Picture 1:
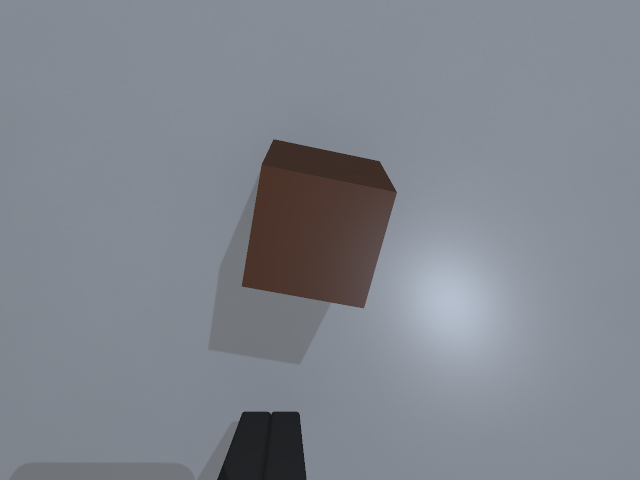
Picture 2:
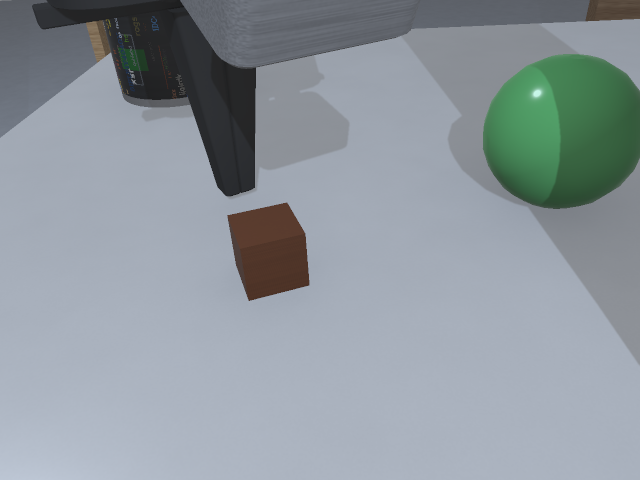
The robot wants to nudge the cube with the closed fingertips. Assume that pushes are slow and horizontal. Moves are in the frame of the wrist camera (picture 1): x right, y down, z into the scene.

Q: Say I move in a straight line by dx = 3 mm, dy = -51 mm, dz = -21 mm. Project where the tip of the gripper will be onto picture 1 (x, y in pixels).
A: (276, 202)

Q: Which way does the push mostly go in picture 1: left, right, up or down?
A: up

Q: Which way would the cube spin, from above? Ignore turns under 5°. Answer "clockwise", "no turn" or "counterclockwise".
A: clockwise

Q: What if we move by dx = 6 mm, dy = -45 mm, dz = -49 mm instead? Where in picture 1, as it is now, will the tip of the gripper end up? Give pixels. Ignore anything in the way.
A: (278, 227)
